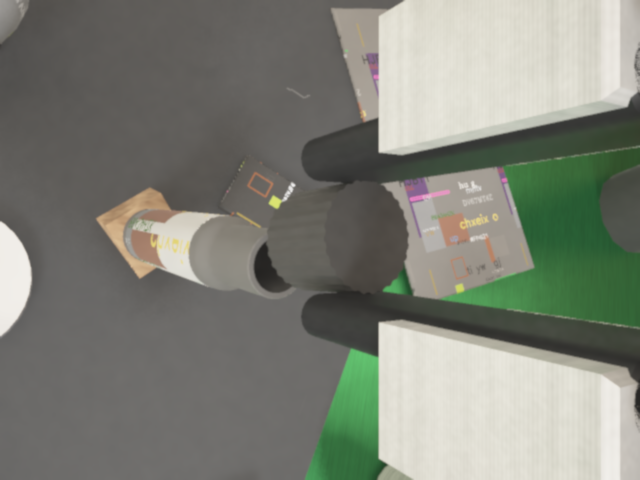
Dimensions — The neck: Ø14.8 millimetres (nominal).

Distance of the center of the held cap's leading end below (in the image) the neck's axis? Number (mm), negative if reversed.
-6

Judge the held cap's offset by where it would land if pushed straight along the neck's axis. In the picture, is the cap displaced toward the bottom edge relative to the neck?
No

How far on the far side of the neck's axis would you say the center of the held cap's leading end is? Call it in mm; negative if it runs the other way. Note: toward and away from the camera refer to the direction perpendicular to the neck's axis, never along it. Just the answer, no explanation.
4

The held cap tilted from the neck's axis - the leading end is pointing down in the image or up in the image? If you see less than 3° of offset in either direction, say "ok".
down

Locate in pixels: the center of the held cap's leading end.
(308, 240)

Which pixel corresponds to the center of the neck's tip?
(278, 264)

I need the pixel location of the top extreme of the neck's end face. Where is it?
(285, 230)

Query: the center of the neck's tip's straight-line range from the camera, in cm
10.8 cm

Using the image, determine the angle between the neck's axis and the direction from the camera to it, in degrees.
33°

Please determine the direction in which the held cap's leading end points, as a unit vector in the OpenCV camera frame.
[-0.59, 0.05, 0.80]

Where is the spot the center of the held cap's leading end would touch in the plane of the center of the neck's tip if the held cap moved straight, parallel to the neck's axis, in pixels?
(297, 239)
